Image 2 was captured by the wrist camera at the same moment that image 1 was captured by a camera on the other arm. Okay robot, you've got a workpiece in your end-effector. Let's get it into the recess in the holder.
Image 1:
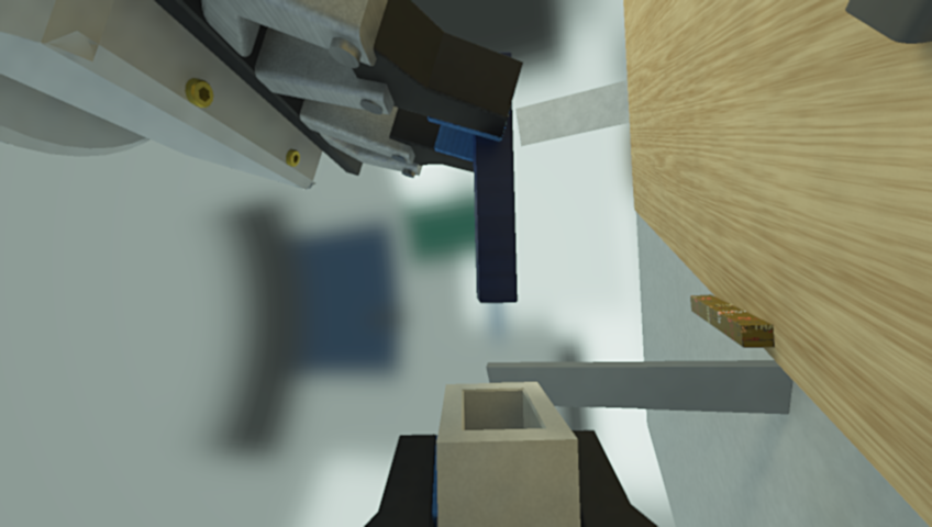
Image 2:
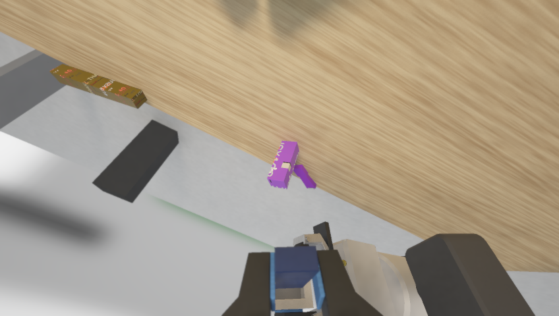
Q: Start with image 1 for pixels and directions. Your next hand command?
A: It's lined up and straight, so slide it straight in.
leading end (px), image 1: (495, 300)
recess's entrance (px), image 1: (497, 405)
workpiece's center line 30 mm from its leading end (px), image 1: (492, 175)
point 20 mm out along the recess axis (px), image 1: (495, 319)
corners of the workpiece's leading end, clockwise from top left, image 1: (476, 299), (508, 298), (518, 303), (479, 303)
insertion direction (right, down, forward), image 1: [0.02, 1.00, -0.04]
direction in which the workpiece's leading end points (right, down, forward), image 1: [0.02, 1.00, -0.04]
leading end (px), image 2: (288, 279)
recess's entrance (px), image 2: (286, 284)
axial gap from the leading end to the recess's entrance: 24 mm
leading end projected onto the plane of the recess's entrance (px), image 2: (286, 284)
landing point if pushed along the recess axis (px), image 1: (497, 405)
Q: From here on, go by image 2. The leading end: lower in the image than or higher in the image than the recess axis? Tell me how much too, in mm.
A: 0 mm
